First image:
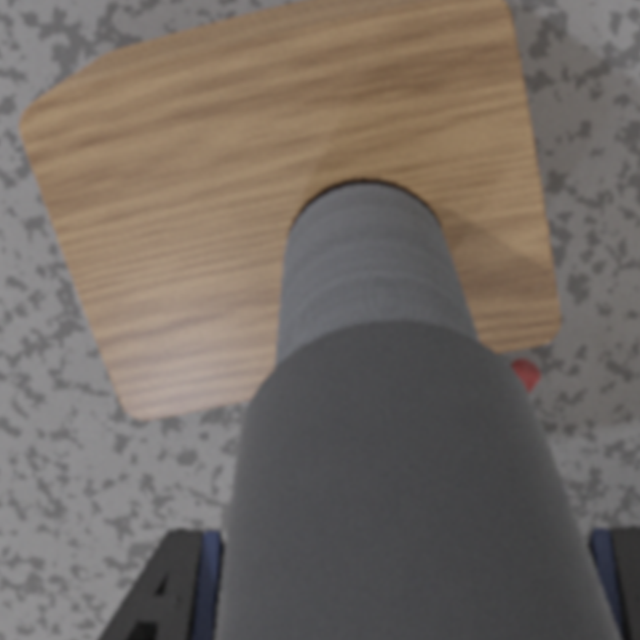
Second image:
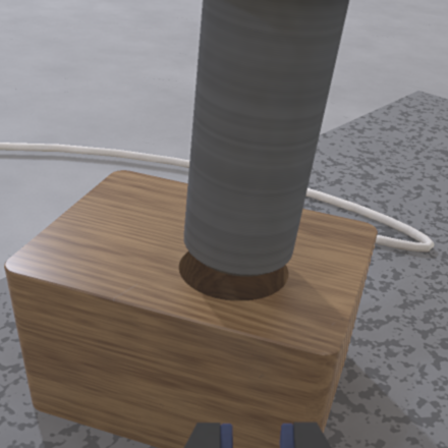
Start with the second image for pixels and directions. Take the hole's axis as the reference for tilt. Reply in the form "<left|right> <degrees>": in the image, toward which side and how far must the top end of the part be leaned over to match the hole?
left 3
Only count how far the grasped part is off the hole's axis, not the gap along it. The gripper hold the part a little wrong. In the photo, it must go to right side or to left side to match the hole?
Left side
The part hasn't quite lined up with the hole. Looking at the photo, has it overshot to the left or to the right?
It has overshot to the right.
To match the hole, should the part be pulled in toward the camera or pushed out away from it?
Pulled in
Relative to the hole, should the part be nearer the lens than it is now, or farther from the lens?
Nearer
